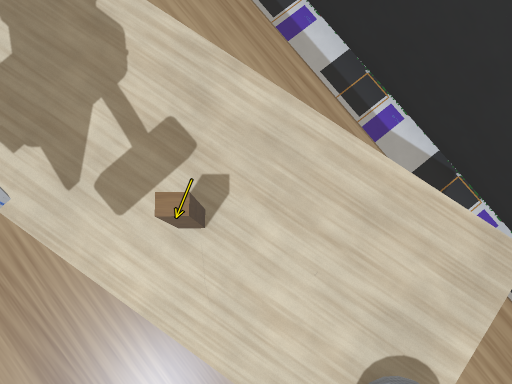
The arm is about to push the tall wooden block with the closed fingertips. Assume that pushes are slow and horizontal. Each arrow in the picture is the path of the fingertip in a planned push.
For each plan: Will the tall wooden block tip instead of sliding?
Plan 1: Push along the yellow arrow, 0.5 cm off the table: No
